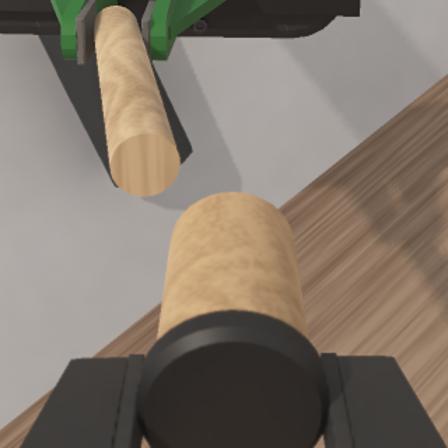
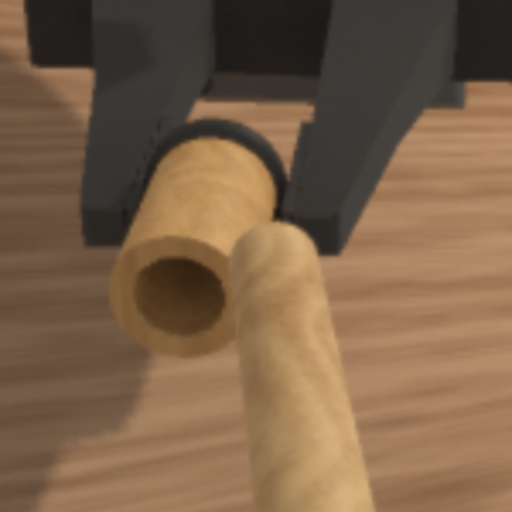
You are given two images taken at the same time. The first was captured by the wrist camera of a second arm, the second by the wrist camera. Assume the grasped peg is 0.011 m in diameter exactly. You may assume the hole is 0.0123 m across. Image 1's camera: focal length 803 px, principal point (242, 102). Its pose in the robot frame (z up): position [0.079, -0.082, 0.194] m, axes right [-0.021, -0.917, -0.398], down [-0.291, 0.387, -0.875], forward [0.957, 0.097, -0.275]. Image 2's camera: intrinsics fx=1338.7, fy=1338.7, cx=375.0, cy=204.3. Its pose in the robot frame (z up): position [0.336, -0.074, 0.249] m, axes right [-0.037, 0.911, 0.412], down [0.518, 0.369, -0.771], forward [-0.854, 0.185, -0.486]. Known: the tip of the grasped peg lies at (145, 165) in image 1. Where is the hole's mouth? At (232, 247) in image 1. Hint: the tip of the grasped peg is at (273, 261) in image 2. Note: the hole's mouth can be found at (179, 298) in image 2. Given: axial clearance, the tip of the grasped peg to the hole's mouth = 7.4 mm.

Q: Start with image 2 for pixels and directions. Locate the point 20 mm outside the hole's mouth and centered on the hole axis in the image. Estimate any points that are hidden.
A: (150, 385)
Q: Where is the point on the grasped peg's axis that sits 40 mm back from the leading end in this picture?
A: (305, 458)
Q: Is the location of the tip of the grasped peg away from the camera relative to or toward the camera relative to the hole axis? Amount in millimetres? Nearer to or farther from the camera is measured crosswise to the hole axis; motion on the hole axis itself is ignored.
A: Toward, 13.7 mm
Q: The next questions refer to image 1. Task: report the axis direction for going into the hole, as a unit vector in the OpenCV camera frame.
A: [0.01, 0.35, -0.94]
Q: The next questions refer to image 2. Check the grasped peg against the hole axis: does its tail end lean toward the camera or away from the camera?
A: Toward
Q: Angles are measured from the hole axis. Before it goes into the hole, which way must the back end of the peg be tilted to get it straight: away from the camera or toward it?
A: The back end must be tilted 4° away from the camera.
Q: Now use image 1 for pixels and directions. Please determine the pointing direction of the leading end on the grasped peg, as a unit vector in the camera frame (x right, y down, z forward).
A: [0.20, 0.36, -0.91]
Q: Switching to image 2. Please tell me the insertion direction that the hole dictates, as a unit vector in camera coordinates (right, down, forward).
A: [0.04, -0.46, 0.89]
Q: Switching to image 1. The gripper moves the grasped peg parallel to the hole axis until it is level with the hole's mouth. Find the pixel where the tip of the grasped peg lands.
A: (140, 186)
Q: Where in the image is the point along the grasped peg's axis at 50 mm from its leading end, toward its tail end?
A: (123, 64)
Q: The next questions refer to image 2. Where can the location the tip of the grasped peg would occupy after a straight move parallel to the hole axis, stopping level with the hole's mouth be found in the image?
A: (279, 233)
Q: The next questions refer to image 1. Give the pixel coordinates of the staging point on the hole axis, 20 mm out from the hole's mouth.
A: (232, 188)
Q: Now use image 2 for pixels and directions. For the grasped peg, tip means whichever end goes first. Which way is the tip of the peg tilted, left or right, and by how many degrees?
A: Left, 10 degrees
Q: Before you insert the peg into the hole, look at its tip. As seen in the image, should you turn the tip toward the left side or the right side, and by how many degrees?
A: The right side, 10 degrees
